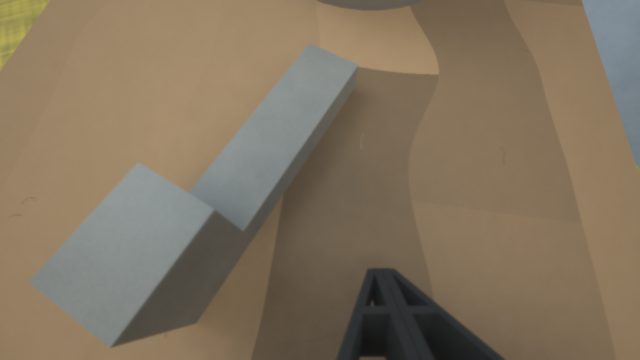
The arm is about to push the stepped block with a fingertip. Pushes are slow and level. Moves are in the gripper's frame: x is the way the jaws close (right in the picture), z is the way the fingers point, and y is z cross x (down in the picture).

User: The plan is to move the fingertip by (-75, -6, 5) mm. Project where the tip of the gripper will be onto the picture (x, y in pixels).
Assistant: (159, 256)

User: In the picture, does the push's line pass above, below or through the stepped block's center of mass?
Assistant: Below it

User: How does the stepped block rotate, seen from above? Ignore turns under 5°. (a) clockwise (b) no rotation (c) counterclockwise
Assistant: a
